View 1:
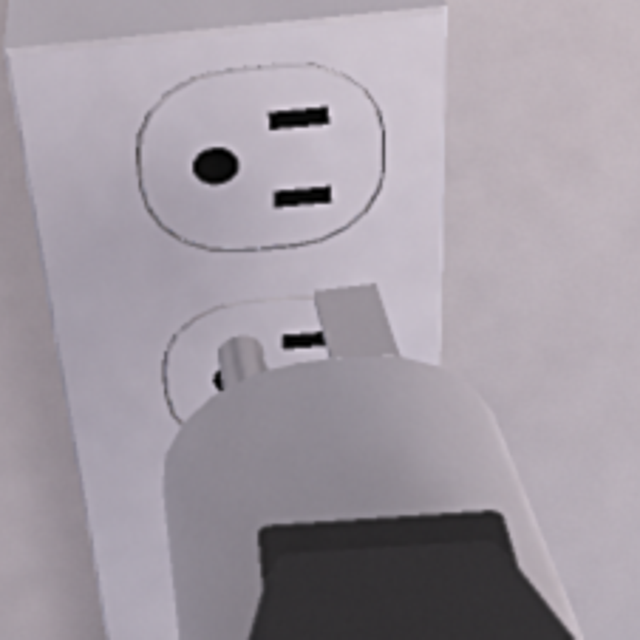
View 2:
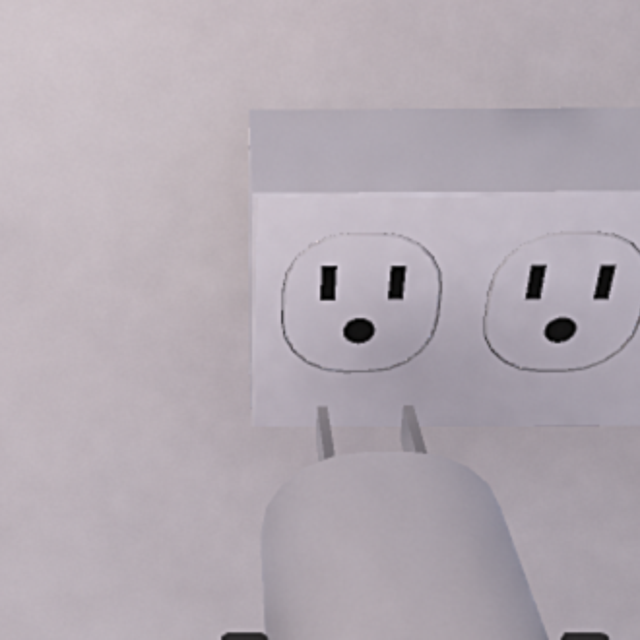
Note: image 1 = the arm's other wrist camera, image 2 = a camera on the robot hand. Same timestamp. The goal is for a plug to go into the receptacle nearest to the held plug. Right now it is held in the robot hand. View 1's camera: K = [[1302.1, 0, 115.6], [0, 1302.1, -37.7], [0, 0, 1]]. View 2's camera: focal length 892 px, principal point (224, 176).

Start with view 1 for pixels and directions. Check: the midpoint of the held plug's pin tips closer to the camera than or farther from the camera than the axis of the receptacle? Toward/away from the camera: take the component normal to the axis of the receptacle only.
closer

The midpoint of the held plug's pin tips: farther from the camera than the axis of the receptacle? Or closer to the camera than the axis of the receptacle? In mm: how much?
closer, 5 mm

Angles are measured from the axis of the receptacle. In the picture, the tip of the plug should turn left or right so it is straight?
right

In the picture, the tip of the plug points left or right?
left

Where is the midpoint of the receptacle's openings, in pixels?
(261, 162)

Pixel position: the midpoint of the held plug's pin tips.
(296, 342)

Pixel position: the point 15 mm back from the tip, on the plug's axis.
(325, 460)

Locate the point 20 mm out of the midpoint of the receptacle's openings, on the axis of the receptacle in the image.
(280, 267)

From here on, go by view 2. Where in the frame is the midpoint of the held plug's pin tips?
(361, 447)

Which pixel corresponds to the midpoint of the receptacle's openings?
(360, 305)

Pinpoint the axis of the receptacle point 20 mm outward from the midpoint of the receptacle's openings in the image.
(376, 375)

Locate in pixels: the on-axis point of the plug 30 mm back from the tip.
(395, 619)

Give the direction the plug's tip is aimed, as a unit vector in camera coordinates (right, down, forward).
[0.00, -0.42, 0.91]

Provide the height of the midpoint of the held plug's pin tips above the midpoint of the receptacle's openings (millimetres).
36 mm

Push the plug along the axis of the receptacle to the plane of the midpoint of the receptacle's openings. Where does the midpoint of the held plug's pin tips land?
(336, 306)

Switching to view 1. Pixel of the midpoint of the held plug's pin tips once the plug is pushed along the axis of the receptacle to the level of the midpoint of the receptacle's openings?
(257, 133)
